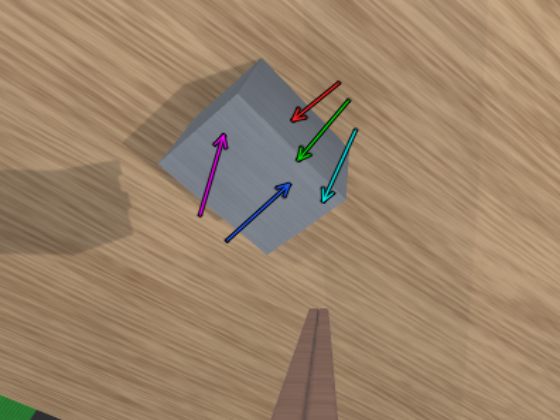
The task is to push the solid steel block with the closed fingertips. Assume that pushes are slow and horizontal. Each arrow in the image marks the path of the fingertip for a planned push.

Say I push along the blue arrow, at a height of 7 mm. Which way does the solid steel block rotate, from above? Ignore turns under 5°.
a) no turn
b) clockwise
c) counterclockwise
c
